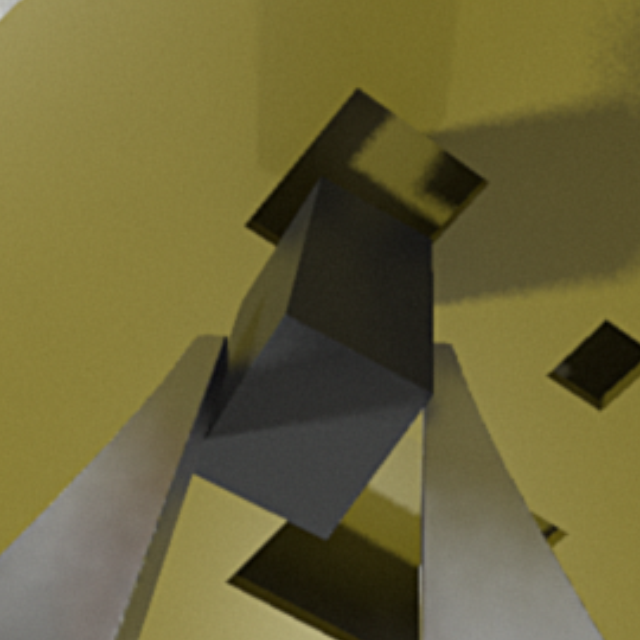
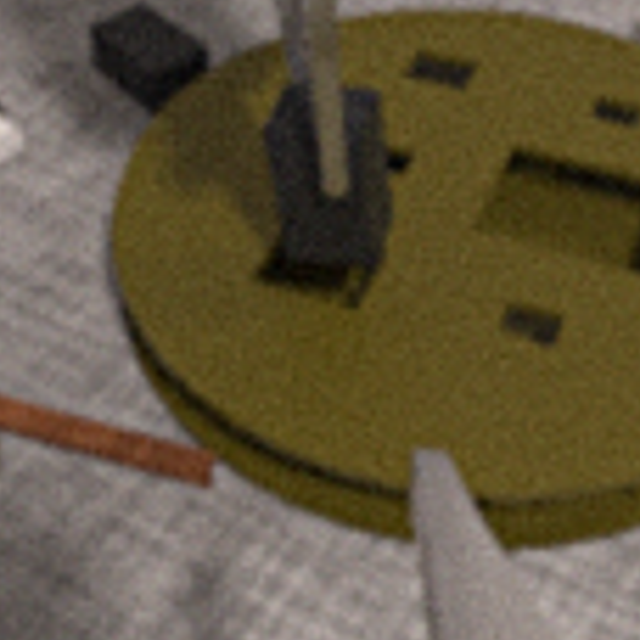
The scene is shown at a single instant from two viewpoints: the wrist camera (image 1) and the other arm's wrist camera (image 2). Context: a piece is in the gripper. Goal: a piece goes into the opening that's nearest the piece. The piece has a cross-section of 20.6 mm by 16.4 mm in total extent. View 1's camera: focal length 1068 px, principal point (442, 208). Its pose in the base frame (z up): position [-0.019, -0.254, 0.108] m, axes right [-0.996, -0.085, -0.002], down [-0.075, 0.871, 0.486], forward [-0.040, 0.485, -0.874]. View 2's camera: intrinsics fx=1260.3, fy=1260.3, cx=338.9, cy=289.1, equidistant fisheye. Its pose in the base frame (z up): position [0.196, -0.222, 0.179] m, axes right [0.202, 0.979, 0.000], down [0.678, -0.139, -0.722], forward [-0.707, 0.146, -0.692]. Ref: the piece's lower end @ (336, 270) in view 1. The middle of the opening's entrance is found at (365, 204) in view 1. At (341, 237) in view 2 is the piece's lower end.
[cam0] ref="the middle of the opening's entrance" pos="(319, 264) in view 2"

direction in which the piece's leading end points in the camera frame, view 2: [0.11, 0.70, 0.70]
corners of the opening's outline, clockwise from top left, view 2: (287, 221), (389, 249), (355, 310), (248, 280)
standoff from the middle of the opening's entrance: 10.0 mm
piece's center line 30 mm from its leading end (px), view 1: (313, 397)
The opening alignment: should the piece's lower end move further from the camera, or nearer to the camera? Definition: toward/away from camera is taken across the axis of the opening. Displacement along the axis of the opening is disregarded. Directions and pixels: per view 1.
nearer
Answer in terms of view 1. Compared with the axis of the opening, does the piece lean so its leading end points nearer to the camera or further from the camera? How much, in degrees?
further, 7°
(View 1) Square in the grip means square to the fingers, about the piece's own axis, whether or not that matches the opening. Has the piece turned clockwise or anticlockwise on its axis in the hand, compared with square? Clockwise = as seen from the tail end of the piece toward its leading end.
clockwise
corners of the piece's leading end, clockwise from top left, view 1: (321, 175), (432, 239), (350, 358), (242, 300)
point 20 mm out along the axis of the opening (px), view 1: (354, 285)
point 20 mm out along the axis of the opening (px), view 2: (318, 197)
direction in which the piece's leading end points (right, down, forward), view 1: [-0.01, -0.38, 0.92]
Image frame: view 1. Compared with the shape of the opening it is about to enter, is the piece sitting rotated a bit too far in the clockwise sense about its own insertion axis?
No
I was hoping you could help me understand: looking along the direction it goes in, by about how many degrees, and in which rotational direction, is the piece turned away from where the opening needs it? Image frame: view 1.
6° counterclockwise
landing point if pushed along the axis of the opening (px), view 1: (343, 231)
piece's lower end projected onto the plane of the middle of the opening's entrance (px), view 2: (341, 270)
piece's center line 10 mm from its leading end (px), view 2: (336, 204)
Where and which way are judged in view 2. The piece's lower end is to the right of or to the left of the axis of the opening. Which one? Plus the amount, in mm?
right, 4.9 mm
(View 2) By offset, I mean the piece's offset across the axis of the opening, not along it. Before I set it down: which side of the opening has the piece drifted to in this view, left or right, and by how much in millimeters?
Right, 4.9 millimeters
